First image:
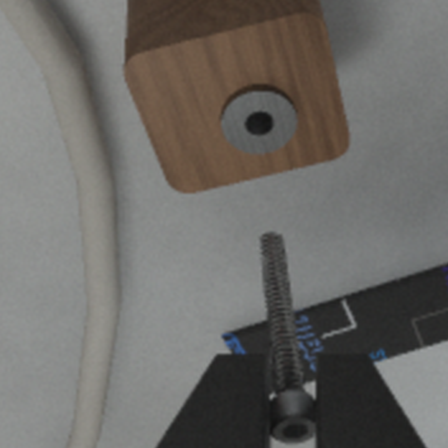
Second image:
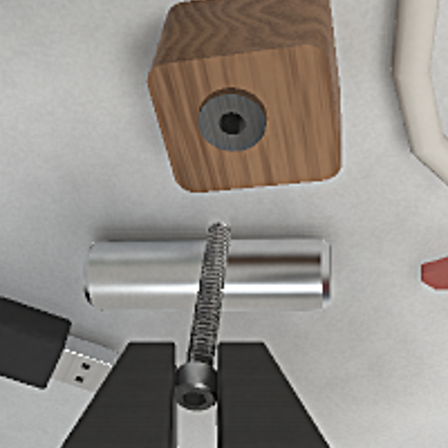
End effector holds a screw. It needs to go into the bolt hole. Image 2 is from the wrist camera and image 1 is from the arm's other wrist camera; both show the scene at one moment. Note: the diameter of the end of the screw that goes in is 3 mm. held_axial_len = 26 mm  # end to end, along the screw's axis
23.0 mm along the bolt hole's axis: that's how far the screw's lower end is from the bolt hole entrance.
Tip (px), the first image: [270, 240]
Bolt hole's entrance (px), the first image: [259, 123]
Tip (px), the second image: [219, 230]
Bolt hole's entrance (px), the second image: [231, 123]
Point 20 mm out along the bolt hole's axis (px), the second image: [218, 212]
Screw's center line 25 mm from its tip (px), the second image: [195, 389]
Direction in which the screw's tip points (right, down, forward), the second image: [0.11, -0.69, 0.72]
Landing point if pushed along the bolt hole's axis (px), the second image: [235, 125]
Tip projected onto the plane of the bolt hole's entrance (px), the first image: [255, 121]
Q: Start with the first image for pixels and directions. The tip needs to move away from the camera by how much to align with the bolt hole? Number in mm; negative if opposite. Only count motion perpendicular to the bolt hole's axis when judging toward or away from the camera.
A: +0.4
